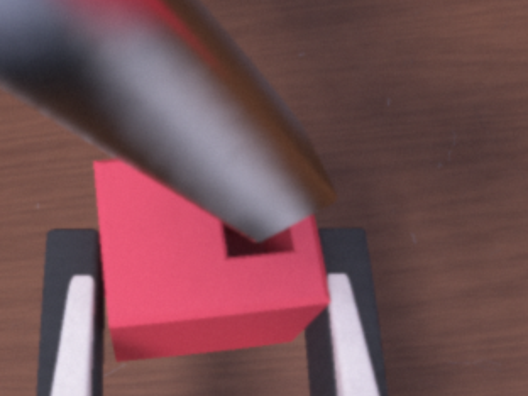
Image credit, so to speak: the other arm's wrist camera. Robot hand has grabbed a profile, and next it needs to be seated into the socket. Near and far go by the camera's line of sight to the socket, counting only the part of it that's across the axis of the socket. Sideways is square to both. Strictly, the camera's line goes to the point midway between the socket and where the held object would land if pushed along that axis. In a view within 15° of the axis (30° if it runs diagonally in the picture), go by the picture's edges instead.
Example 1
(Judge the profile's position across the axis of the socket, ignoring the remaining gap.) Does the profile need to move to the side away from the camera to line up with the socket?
Yes

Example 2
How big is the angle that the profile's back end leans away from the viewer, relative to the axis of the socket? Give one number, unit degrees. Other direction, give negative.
-18

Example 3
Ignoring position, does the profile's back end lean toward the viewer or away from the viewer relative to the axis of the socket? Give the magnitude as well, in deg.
toward, 18 deg

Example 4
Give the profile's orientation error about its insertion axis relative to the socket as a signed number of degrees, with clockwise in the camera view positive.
-13°

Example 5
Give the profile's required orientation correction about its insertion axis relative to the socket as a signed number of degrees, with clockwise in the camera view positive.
13°

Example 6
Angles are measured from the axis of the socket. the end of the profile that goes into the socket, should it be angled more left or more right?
left

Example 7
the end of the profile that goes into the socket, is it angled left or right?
right
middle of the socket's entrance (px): [256, 220]
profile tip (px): [277, 181]
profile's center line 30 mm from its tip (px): [137, 56]
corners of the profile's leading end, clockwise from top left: [219, 164], [299, 119], [339, 199], [253, 244]
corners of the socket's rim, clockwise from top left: [217, 192], [283, 186], [295, 249], [228, 256]
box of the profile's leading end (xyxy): [219, 119, 339, 244]
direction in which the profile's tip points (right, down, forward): [0.49, 0.22, 0.85]
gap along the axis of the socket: 32.9 mm
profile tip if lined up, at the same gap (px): [300, 112]
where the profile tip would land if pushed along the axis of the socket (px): [237, 273]
